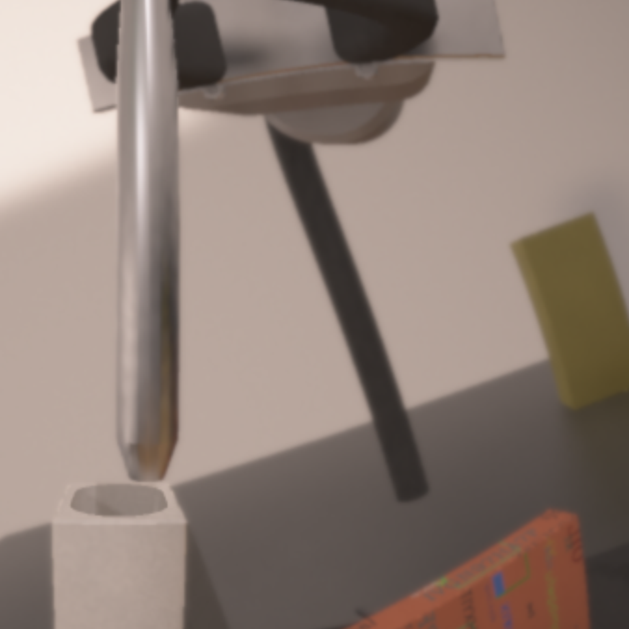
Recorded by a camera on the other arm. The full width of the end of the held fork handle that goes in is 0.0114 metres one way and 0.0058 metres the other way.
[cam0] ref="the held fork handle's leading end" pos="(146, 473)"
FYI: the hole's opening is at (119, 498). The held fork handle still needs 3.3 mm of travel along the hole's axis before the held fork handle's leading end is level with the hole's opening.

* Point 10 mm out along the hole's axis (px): (119, 403)
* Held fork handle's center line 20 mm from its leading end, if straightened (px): (146, 269)
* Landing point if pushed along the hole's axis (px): (145, 506)

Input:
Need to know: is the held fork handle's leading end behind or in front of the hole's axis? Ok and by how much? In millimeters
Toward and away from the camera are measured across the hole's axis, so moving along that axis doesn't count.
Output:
In front, 4 mm

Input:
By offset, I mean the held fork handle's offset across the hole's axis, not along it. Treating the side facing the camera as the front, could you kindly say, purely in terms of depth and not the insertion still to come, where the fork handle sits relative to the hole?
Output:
In front of it

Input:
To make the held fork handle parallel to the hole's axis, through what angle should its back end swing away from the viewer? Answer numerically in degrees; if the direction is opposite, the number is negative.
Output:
4
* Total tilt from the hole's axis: 4°
